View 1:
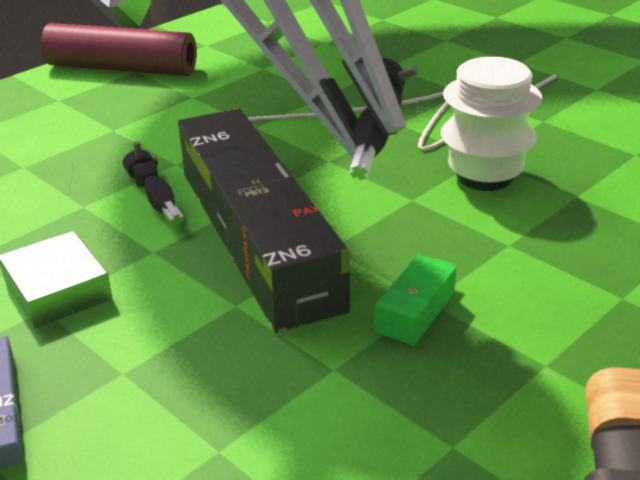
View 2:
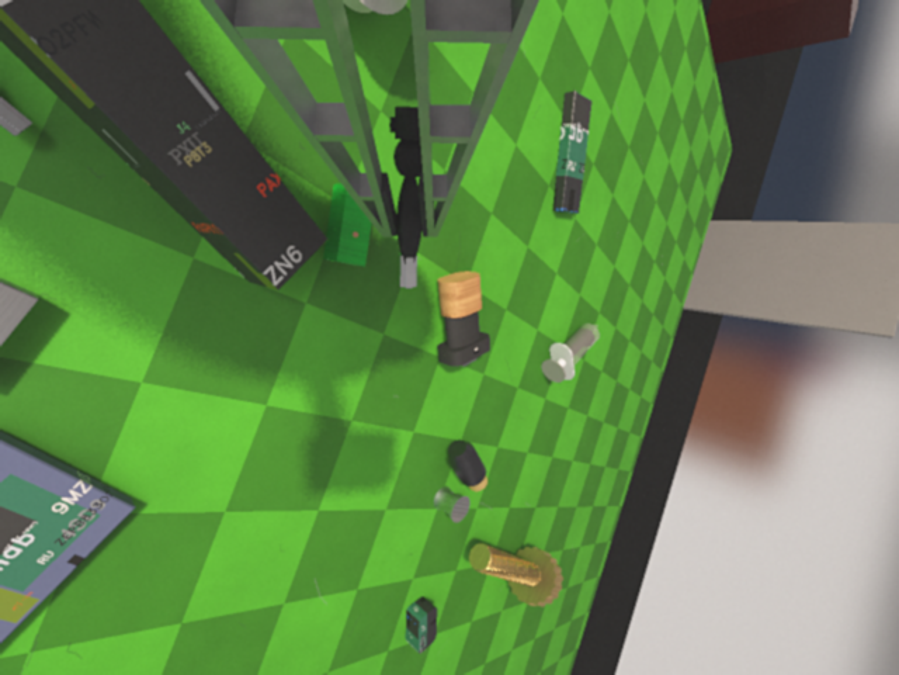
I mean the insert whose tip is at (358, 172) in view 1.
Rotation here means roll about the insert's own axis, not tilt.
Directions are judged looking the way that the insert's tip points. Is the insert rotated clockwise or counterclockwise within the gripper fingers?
Counterclockwise
